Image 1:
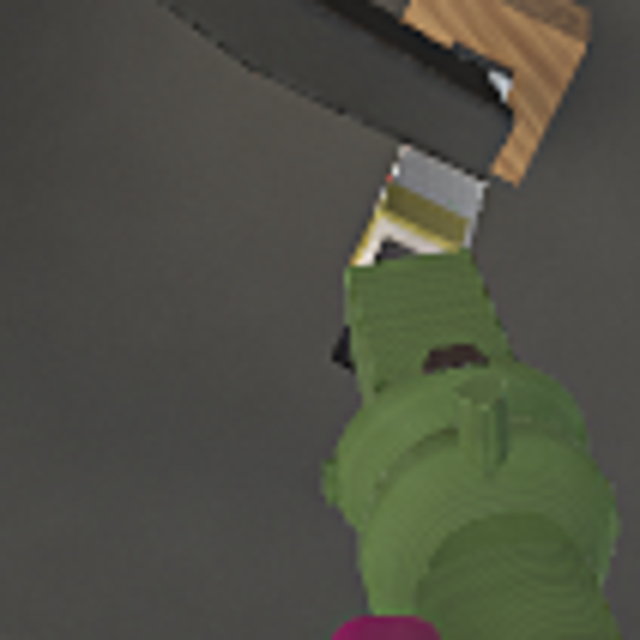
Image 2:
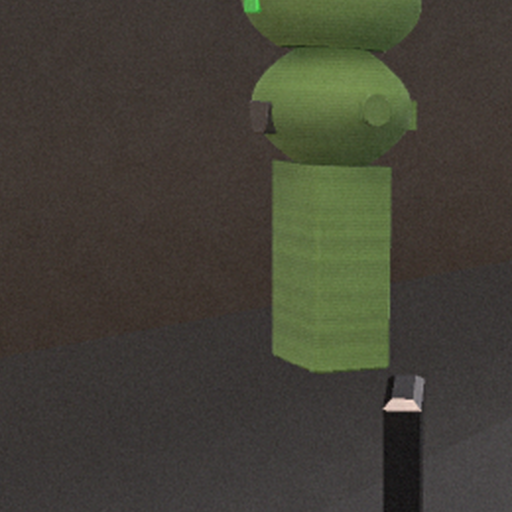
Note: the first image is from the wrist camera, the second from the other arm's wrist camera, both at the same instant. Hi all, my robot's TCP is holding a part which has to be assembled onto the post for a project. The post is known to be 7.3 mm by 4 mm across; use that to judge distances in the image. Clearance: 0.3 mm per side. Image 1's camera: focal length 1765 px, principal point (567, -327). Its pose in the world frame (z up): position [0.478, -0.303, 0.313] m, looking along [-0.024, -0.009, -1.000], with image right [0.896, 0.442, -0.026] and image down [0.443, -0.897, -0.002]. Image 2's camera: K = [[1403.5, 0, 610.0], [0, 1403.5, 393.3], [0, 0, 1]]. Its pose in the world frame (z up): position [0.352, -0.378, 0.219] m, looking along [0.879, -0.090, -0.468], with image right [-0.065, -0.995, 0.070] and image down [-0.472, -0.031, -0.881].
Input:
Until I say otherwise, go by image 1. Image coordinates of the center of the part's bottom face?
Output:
(410, 298)

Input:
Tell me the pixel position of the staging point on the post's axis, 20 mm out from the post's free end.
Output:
(339, 456)

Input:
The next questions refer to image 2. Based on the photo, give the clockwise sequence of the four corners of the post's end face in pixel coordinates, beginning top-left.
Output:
(395, 374), (415, 375), (412, 399), (391, 398)

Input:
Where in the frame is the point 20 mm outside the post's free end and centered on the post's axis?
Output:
(404, 210)

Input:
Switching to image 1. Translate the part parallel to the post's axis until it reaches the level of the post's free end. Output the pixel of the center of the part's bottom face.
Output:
(413, 289)

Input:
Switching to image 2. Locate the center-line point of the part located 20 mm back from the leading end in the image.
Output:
(331, 171)

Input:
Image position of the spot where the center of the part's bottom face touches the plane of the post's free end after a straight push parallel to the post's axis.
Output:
(330, 382)

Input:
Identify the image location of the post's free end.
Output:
(404, 386)

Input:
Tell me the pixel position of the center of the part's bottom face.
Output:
(330, 362)

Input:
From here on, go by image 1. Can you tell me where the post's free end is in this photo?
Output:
(372, 362)

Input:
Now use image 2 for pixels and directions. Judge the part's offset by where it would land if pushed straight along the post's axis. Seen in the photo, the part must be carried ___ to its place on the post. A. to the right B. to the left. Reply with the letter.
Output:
A

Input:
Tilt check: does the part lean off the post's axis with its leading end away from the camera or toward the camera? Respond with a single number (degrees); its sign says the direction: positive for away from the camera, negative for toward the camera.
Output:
-16.7

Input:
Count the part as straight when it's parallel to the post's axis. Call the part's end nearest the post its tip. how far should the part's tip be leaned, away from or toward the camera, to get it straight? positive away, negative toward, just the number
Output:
+16.7°

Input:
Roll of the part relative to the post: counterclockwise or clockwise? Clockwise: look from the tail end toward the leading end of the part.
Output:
counterclockwise

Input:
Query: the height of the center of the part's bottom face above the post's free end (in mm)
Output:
2.4 mm

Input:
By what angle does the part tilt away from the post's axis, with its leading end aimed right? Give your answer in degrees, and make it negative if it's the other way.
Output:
-1.3

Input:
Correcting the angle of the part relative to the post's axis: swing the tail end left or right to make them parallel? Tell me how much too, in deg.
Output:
left, 1.3 degrees
